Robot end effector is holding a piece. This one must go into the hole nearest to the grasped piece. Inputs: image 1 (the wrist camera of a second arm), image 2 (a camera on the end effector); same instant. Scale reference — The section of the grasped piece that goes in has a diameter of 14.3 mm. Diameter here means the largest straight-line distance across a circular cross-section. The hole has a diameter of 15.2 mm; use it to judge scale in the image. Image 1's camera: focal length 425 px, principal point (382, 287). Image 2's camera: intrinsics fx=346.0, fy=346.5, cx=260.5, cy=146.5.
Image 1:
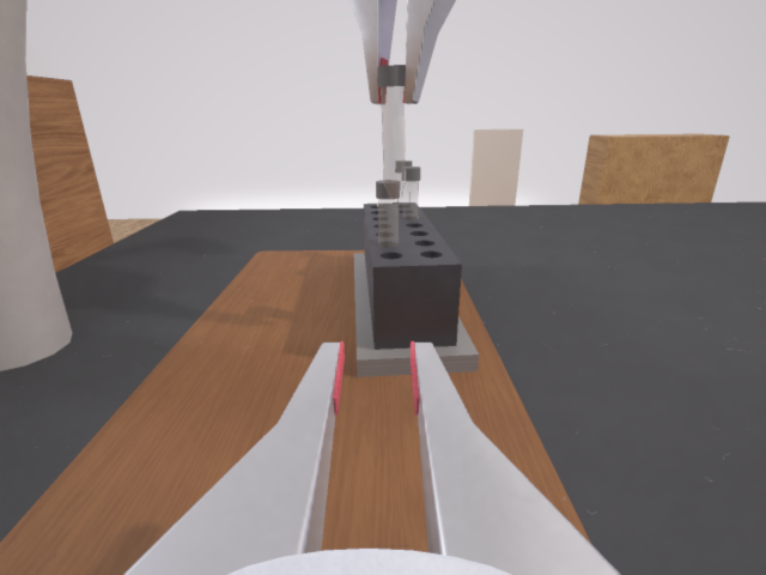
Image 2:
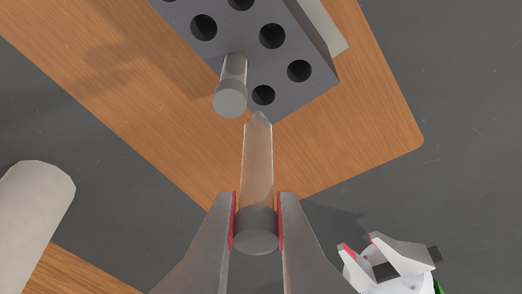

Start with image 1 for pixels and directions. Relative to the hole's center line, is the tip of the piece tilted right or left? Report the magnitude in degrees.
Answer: 1.4° right

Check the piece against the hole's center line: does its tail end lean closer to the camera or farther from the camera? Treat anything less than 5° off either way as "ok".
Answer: ok

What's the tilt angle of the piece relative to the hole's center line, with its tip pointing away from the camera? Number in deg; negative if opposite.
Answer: 2.4

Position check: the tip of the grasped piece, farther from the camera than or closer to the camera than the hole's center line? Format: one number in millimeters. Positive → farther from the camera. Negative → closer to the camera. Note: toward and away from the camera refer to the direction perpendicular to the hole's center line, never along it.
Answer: 9.0

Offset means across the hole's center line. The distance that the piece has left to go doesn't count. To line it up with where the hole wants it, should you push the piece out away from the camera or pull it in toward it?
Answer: Pull in

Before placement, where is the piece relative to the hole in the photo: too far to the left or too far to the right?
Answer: It's too far to the right.

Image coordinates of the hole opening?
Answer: (391, 255)

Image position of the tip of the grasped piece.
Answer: (395, 202)

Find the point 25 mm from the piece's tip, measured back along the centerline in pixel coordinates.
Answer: (394, 164)

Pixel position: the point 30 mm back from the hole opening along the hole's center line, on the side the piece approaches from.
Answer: (391, 211)

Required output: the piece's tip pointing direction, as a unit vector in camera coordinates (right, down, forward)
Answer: [0.03, 0.91, 0.42]

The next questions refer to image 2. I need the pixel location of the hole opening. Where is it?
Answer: (263, 95)

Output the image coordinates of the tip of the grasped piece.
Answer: (258, 112)

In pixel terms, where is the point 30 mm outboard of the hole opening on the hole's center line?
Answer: (263, 122)

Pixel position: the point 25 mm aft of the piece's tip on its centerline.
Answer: (257, 142)

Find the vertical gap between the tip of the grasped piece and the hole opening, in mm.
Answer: 33.8

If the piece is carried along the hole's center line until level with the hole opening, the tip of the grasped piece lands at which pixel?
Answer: (259, 82)

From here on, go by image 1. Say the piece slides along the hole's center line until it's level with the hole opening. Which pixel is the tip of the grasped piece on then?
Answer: (395, 251)
